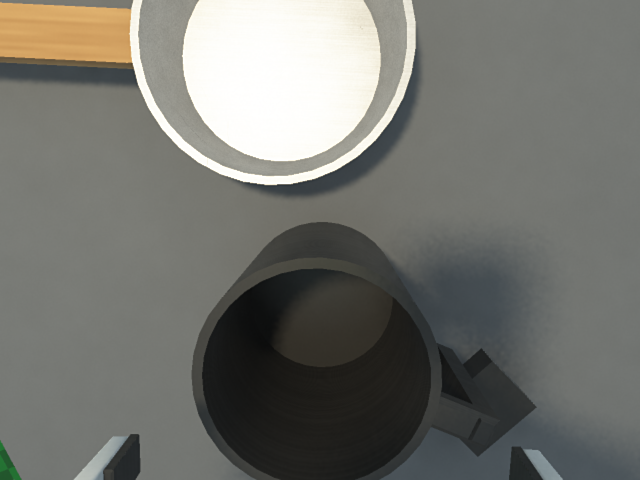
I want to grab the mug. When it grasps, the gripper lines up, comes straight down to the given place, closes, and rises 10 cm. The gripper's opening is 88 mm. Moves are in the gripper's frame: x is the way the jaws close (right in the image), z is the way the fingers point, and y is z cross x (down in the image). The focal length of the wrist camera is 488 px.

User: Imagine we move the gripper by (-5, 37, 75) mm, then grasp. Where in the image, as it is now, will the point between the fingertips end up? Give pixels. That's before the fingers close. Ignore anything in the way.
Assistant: (311, 432)

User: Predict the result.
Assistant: It slips out as the fingers close.
